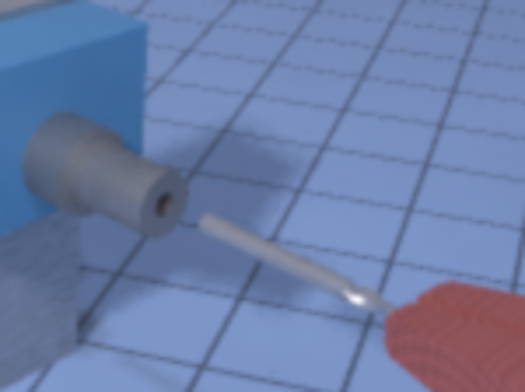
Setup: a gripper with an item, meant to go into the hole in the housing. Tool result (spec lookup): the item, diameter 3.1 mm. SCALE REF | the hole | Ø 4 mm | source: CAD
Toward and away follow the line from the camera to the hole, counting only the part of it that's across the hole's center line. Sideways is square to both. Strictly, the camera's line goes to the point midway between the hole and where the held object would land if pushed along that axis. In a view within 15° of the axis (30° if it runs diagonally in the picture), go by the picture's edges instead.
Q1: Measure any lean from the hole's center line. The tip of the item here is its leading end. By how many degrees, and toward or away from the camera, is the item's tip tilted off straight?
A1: 4 degrees, toward the camera.

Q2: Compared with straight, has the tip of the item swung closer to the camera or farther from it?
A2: closer
